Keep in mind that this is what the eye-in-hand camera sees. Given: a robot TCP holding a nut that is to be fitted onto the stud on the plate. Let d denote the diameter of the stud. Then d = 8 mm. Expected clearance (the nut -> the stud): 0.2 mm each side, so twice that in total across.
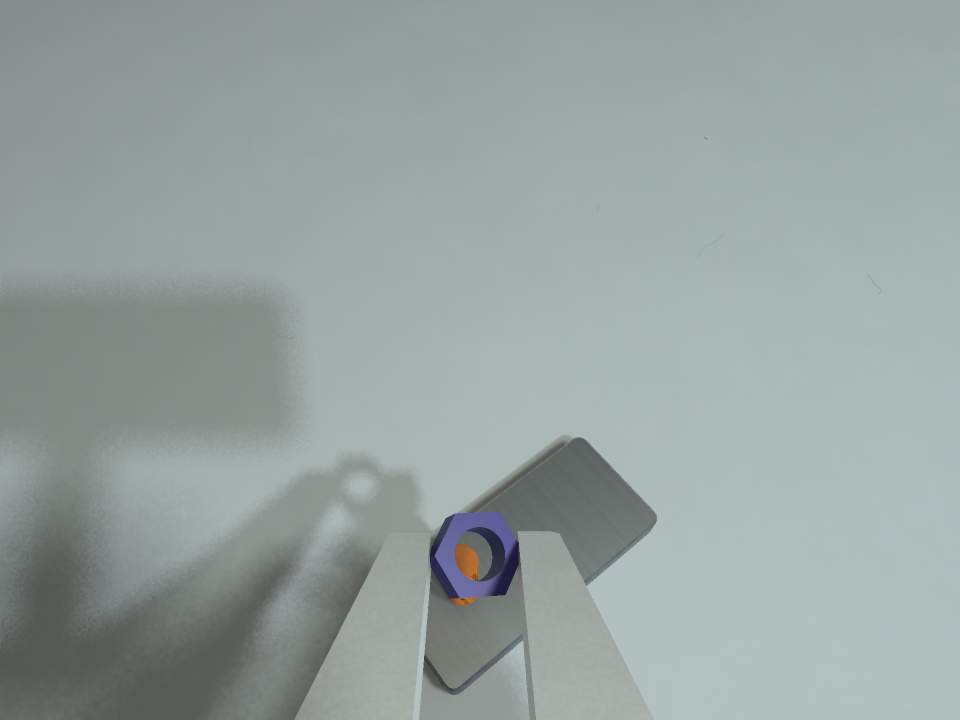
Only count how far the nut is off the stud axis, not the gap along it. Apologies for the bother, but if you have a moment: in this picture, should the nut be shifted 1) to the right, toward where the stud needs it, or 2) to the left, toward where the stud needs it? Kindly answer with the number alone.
2

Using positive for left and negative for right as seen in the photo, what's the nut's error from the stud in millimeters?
-2.2 mm

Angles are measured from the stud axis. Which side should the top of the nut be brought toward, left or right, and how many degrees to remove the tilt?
Left, 16°

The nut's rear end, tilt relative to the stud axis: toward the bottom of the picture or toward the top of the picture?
Down

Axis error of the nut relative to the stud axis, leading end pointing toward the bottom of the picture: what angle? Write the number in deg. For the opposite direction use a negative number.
-12

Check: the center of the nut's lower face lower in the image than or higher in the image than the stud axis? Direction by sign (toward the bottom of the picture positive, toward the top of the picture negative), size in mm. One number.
+9.2
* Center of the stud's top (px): (460, 561)
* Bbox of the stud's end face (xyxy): [442, 544, 478, 579]
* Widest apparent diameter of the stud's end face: 36 px
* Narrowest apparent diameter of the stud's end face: 35 px
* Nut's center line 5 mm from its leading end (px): (477, 554)
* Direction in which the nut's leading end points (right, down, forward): [-0.28, 0.33, 0.90]
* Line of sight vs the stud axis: 16°
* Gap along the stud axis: 34.4 mm
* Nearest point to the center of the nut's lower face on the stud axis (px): (456, 504)
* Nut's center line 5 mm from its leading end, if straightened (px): (468, 547)
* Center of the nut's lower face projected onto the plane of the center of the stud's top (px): (470, 605)
